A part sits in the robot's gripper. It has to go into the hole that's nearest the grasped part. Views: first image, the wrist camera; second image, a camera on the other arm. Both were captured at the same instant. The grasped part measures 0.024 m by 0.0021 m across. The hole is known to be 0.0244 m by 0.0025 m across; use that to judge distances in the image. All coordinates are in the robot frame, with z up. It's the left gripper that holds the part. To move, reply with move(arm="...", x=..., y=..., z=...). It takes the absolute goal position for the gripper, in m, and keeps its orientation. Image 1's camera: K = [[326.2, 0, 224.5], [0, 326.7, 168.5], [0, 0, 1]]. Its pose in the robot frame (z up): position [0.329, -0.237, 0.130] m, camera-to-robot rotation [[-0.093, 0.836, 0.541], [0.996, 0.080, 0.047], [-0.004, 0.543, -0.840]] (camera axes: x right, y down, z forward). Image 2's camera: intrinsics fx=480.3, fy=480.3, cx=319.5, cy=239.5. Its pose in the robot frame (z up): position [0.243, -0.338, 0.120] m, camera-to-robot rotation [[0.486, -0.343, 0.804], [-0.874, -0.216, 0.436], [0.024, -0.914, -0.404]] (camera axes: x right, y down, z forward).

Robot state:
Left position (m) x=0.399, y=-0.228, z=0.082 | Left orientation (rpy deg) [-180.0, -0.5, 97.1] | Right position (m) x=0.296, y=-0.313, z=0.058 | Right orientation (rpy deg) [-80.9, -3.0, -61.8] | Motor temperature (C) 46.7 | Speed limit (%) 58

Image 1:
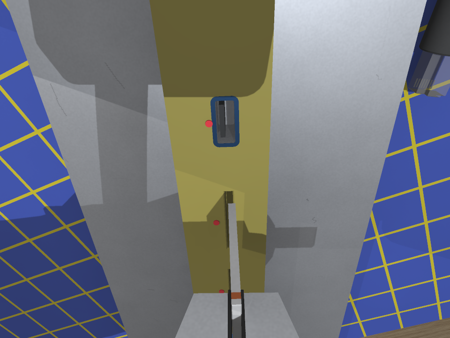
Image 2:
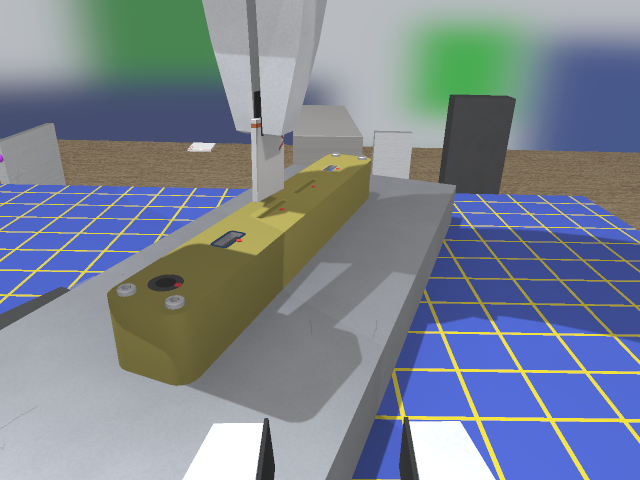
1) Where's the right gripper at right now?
x=0.296, y=-0.313, z=0.058
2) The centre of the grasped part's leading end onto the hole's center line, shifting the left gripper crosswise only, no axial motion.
move(arm="left", x=0.400, y=-0.229, z=0.082)
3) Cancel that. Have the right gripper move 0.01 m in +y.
move(arm="right", x=0.296, y=-0.303, z=0.058)
